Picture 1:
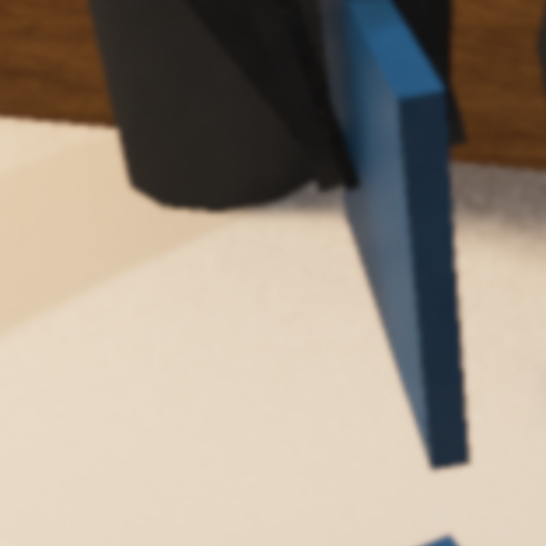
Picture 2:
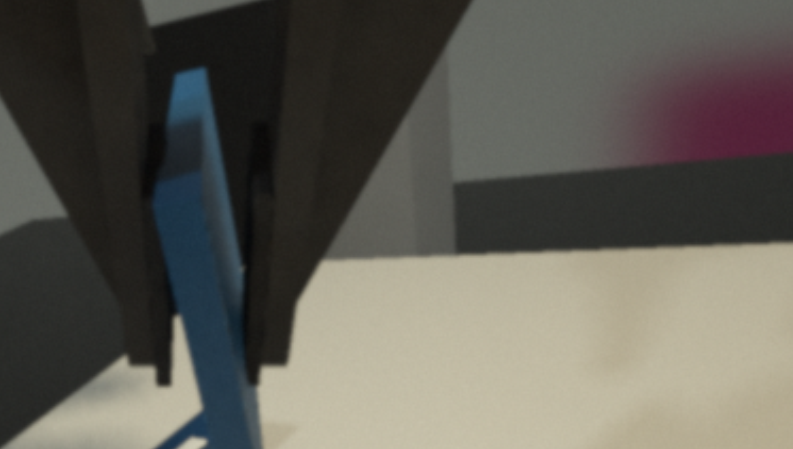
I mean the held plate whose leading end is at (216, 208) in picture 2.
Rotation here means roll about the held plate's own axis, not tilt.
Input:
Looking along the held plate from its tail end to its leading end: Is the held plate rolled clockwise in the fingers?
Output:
No
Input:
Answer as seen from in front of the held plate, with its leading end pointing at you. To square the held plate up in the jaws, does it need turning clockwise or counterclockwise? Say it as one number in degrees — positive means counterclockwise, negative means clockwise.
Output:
11
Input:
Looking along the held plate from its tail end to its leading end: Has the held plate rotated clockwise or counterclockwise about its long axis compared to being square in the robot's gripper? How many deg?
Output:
11° counterclockwise
